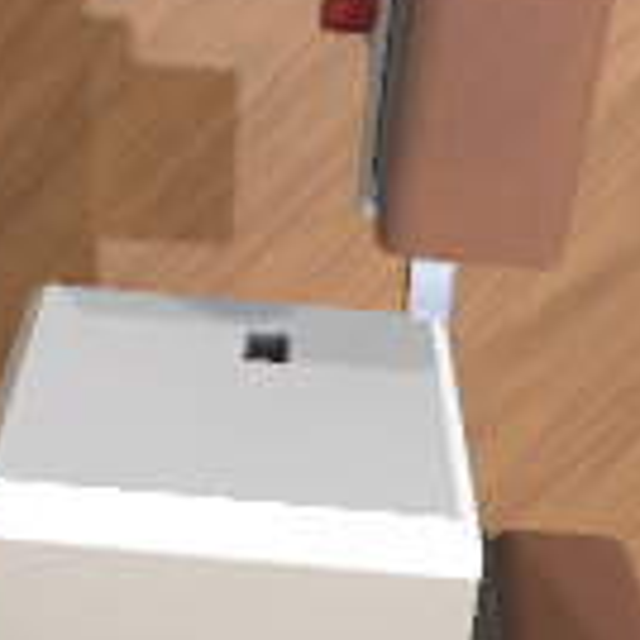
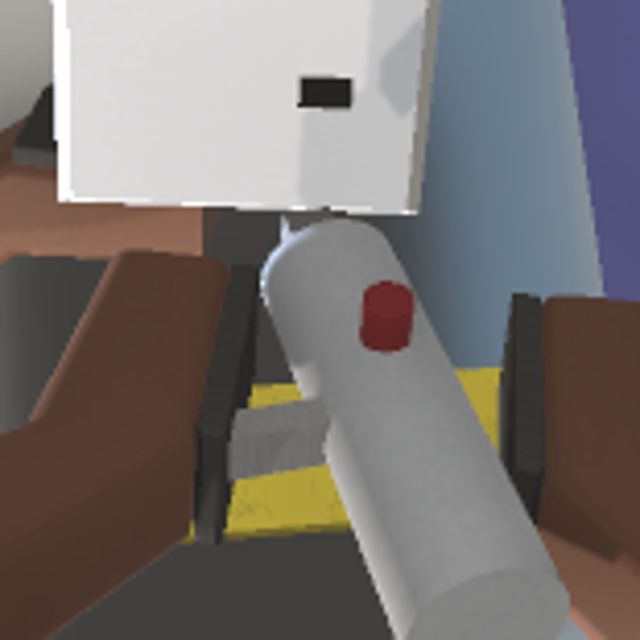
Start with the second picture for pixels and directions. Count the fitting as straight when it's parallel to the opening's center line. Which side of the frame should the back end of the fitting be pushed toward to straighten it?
Left
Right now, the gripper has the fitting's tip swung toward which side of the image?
Left
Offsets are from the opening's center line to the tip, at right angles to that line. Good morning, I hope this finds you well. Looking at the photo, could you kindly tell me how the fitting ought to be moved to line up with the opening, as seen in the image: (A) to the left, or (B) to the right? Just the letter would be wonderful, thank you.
B
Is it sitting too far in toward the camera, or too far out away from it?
Too far out away from it
